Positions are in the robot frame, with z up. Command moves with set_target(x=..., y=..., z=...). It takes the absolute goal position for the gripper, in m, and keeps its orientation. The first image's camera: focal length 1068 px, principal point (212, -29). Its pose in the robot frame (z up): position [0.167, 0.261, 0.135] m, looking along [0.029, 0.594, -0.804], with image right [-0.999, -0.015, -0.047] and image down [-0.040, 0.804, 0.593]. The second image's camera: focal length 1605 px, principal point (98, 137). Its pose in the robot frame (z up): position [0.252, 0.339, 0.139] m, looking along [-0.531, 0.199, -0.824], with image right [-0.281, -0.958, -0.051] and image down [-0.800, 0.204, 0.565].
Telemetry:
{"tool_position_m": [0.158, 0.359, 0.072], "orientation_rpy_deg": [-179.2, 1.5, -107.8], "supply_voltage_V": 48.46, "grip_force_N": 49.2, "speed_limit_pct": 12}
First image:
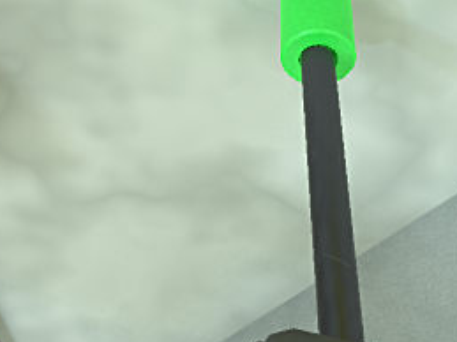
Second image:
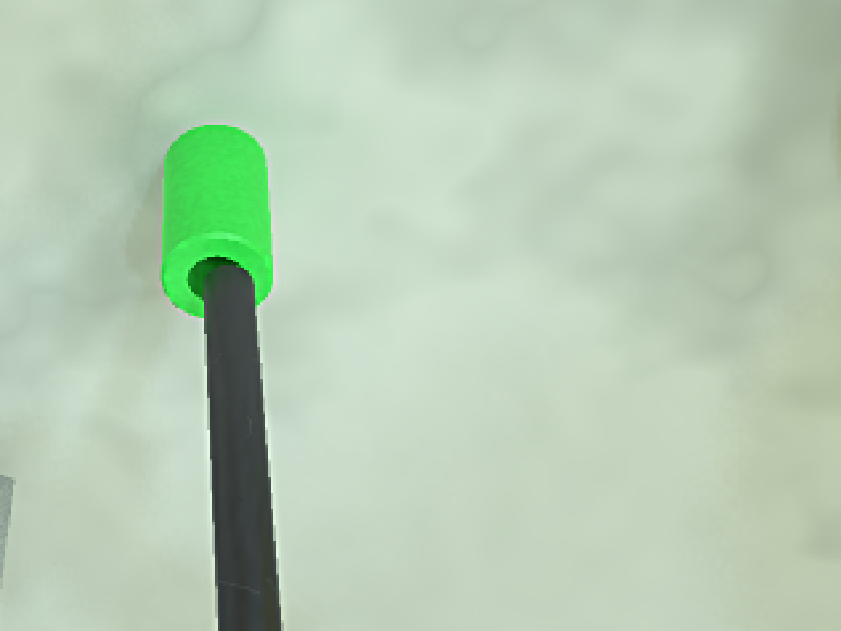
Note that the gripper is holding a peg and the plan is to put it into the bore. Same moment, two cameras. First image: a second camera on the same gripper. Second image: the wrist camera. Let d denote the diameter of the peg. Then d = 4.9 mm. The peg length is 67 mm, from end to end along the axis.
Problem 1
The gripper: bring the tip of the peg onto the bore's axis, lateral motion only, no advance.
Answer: set_target(x=0.158, y=0.360, z=0.072)

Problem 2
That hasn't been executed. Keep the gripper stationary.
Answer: set_target(x=0.158, y=0.359, z=0.072)

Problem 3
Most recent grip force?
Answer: 49.2 N
